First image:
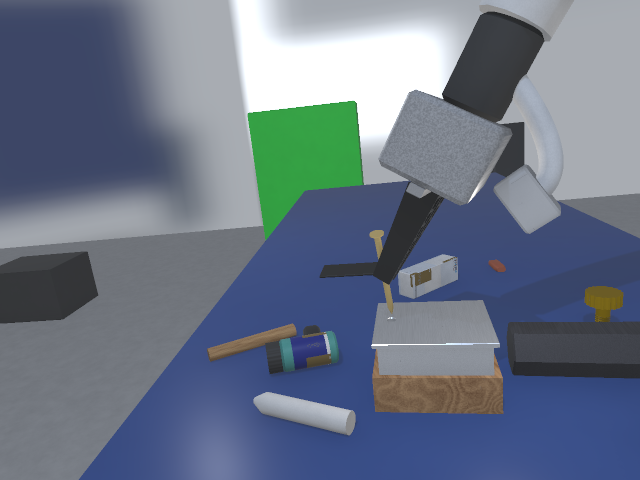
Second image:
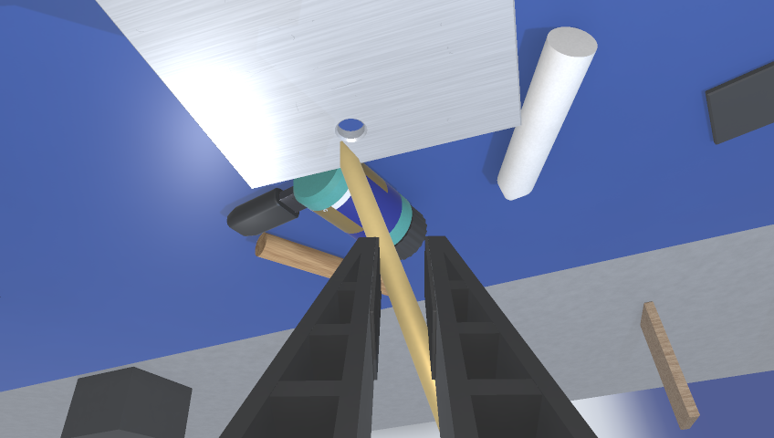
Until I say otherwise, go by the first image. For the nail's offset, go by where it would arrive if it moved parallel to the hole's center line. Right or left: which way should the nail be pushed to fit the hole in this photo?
It should be pushed to the left.
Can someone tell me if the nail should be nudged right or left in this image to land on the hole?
It should be nudged left.
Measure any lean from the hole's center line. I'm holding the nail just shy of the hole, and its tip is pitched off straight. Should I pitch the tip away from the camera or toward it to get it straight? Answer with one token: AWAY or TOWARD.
TOWARD
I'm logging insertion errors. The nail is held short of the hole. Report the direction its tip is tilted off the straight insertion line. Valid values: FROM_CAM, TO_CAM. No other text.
FROM_CAM
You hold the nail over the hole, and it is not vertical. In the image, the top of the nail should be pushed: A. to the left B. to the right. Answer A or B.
B
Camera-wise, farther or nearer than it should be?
Farther
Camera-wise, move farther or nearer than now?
Nearer
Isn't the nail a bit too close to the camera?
No
